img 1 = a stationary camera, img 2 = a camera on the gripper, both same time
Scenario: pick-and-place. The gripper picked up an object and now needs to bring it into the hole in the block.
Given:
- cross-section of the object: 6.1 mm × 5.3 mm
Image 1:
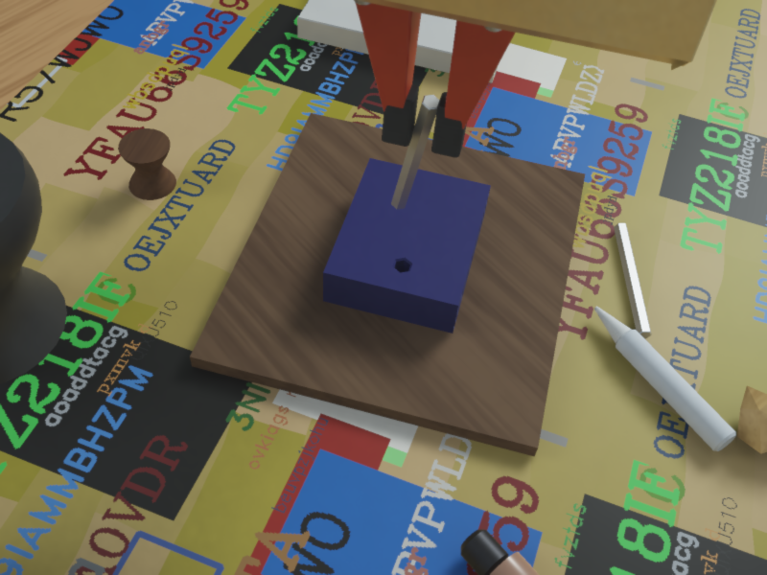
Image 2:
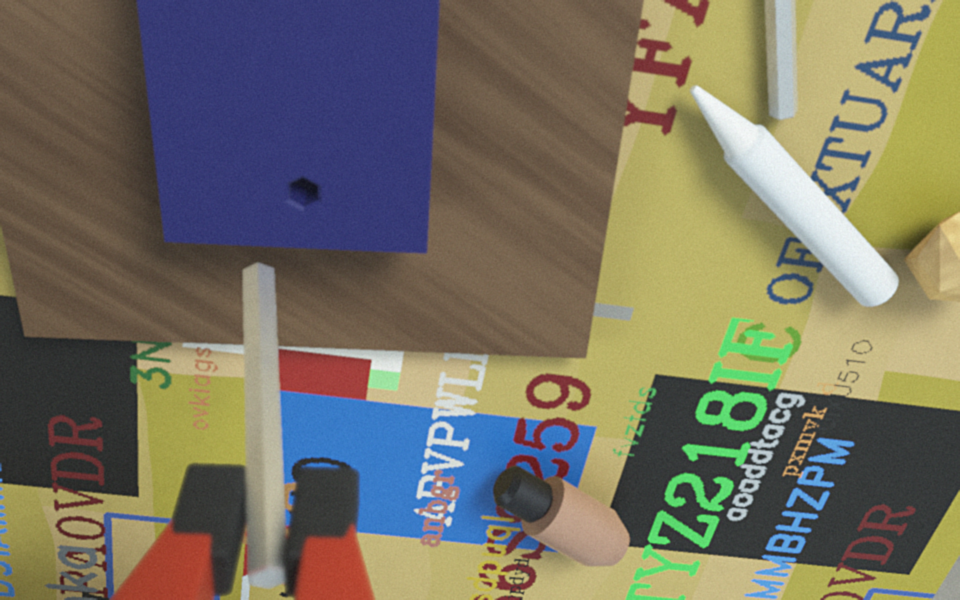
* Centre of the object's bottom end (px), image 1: x=398, y=203
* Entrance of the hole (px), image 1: x=402, y=265
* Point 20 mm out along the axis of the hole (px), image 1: x=406, y=231
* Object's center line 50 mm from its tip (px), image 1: x=425, y=121
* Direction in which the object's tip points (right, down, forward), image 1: [-0.15, 0.43, 0.89]
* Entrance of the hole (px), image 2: x=303, y=193
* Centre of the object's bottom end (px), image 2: x=258, y=273
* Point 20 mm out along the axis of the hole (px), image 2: x=291, y=247
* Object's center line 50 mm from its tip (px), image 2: x=266, y=517
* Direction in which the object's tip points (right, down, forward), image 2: [-0.16, -0.72, 0.68]
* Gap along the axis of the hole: 31.8 mm
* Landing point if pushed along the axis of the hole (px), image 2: x=281, y=184
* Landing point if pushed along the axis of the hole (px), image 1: x=393, y=259
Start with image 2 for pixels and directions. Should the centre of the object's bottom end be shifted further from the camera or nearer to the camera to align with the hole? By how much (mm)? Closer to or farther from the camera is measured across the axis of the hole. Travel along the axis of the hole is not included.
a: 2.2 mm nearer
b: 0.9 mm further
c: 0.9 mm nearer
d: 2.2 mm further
b
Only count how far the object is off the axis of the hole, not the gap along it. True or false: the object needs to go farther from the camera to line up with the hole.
True
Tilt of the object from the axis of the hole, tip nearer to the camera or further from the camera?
Nearer
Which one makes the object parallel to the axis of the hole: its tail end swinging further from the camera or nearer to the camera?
Nearer
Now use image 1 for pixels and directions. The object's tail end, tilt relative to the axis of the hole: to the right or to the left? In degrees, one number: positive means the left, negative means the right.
-6.6
